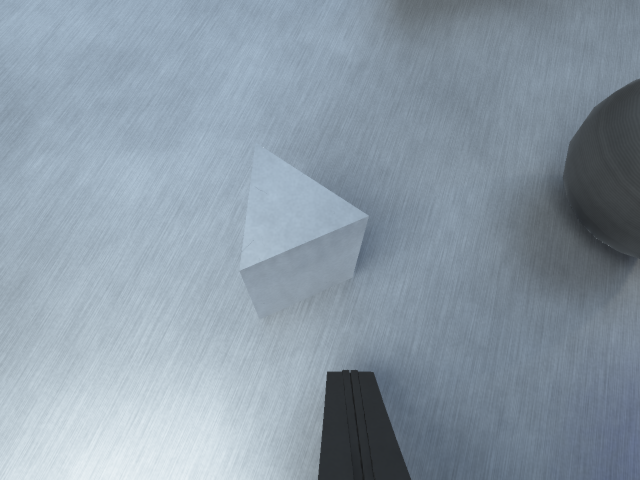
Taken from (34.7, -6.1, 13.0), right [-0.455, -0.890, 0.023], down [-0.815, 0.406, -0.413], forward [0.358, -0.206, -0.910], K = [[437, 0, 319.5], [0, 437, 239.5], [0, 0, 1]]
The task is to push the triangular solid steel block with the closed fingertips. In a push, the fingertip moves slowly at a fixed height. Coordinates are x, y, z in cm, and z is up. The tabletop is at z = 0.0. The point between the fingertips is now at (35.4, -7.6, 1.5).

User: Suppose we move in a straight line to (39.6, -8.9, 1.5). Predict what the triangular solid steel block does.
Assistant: It slides, and turns counterclockwise by about 40° (seen from above).

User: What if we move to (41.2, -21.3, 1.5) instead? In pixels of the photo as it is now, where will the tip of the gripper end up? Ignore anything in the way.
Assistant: (600, 58)
